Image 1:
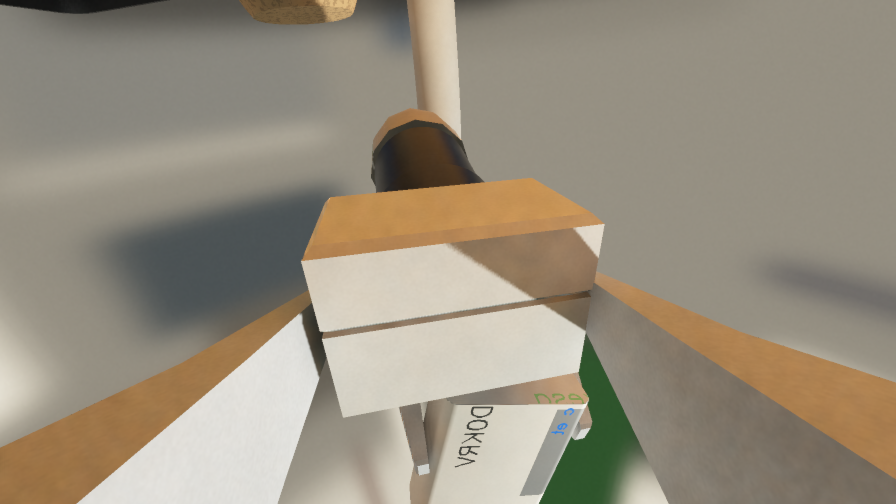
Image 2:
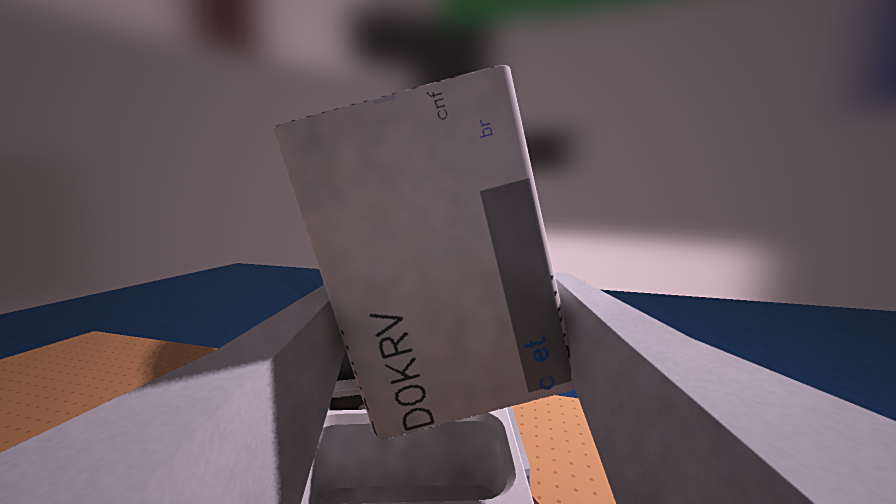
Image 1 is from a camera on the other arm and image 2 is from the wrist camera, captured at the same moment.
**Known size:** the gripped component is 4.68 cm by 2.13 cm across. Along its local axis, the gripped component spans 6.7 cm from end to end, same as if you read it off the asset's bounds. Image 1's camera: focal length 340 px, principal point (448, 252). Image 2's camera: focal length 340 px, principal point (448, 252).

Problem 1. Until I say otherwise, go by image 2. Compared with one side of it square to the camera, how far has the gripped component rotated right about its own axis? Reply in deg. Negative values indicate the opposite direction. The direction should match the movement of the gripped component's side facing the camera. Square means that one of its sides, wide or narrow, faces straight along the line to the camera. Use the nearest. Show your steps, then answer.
Across its leading end, its midline runs from (379, 412) to (564, 364)
Square to the camera, that would run from (378, 415) to (563, 362)
So it's rolled about 3° left
Answer: -3
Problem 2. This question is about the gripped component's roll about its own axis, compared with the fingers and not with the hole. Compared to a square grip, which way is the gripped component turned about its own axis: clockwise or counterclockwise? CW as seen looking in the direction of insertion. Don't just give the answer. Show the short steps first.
Across its leading end, its midline runs from (379, 412) to (564, 364)
Square in the fingers, that would run from (380, 410) to (565, 365)
So it's rolled about 2° counterclockwise
Answer: Counterclockwise
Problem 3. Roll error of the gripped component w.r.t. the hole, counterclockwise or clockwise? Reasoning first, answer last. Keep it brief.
Across its leading end, its midline runs from (379, 412) to (564, 364)
Matched to the hole, that would run from (380, 410) to (565, 365)
So it's rolled about 2° counterclockwise
Answer: Counterclockwise
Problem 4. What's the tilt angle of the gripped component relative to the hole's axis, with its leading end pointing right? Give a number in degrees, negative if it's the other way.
13
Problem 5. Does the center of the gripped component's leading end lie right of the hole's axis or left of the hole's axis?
Right
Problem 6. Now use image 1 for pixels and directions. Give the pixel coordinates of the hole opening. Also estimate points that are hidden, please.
(453, 347)
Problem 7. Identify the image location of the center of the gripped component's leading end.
(511, 376)
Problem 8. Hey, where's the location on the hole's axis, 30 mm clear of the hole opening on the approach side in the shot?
(456, 417)
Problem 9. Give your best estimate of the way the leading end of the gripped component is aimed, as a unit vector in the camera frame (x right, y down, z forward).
[0.18, -0.90, -0.41]
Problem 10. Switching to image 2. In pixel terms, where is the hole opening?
(399, 449)
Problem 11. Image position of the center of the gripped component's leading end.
(471, 388)
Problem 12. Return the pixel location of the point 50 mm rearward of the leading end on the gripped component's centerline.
(417, 187)
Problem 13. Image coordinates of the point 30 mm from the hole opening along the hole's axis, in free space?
(392, 336)
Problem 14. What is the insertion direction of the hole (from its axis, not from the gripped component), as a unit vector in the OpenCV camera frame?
[0.03, 0.99, 0.16]
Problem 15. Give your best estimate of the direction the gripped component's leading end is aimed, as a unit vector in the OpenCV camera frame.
[0.25, 0.95, 0.16]
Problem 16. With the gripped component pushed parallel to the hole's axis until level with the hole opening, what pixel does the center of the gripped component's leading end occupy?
(472, 446)
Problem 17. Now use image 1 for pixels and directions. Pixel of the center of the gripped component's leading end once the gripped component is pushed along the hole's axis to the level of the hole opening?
(513, 338)
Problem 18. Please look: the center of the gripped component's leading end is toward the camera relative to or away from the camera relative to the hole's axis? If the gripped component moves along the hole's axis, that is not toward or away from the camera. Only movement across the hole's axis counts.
Away
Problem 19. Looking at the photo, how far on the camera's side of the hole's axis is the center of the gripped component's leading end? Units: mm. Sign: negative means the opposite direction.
-5.0
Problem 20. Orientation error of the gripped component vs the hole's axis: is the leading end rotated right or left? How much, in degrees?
Right, 13°
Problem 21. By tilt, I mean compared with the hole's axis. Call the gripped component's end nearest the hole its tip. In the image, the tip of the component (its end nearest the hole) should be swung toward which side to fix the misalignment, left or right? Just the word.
left
